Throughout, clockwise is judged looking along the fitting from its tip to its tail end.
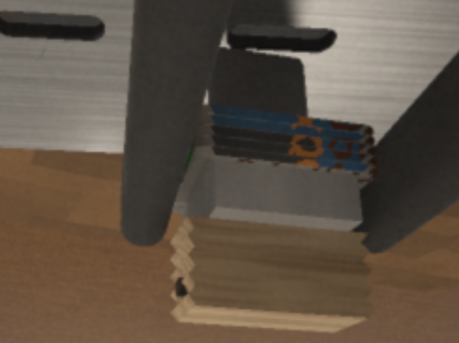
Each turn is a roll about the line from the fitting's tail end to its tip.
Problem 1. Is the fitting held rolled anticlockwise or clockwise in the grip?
Anticlockwise

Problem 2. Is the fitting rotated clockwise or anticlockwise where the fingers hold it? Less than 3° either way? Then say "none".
Anticlockwise
